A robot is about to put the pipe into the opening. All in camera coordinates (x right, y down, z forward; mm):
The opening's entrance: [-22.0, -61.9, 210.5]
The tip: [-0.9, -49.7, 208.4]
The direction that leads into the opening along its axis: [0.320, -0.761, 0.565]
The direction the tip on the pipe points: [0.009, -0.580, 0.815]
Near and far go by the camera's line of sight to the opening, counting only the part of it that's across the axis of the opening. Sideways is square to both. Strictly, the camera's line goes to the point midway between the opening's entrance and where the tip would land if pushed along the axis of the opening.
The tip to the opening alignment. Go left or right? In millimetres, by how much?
24 mm left

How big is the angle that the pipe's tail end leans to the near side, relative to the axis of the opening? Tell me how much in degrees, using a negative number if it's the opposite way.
+24.2

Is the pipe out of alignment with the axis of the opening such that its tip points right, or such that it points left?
Left
